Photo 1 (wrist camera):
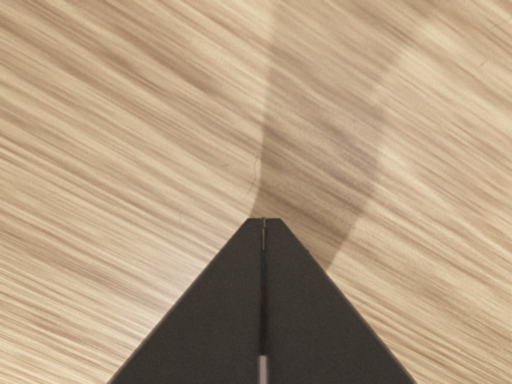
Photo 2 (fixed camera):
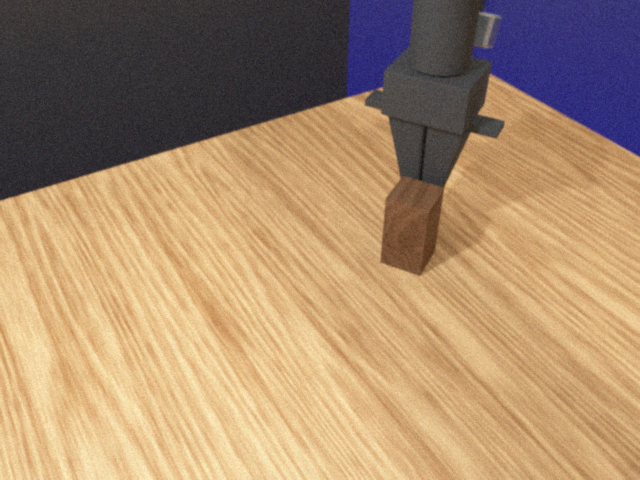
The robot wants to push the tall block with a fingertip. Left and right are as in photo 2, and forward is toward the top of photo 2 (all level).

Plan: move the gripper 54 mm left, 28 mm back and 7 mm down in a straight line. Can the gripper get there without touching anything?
No.
